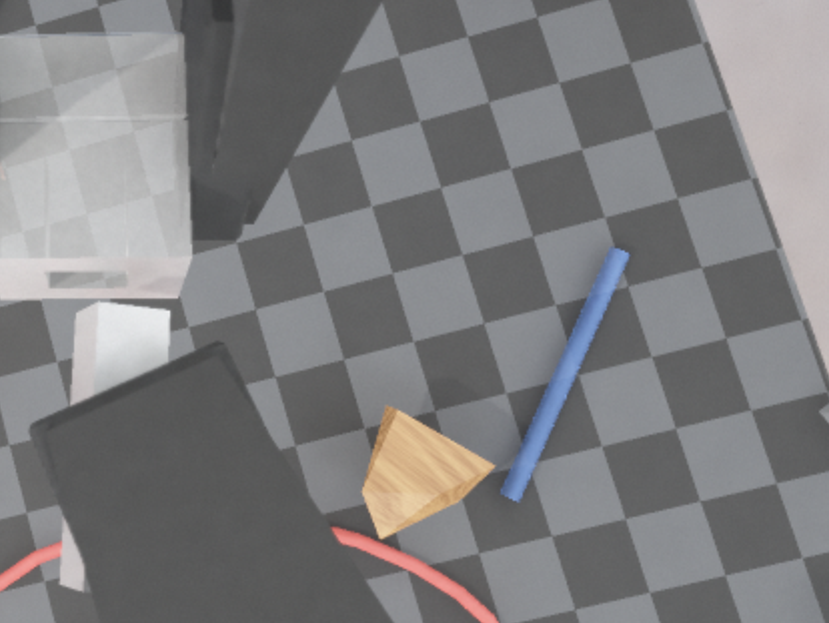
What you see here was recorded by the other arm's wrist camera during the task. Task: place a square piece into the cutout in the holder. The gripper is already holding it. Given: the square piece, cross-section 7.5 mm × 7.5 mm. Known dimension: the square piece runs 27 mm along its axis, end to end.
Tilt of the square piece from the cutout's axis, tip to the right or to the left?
Right
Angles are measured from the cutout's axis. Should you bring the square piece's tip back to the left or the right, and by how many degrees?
The left, 4°
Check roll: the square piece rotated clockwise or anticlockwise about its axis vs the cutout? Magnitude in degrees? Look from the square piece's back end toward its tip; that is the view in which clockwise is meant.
Clockwise, 19°
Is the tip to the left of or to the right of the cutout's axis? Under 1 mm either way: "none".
Right
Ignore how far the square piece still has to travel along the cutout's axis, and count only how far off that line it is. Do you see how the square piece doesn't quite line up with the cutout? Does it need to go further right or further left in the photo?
It needs to go further left.
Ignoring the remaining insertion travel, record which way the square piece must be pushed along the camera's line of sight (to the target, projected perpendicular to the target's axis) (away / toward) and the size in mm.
Away, 2.8 mm
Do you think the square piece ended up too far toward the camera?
Yes
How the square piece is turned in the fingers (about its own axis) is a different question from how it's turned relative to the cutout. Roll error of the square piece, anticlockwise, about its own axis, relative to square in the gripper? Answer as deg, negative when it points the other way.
-19
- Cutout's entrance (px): (87,280)
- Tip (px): (121,311)
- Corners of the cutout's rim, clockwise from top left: (44,271), (128,270), (126,287), (49,288)
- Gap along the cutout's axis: 3.9 mm
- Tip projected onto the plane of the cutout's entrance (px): (121,274)
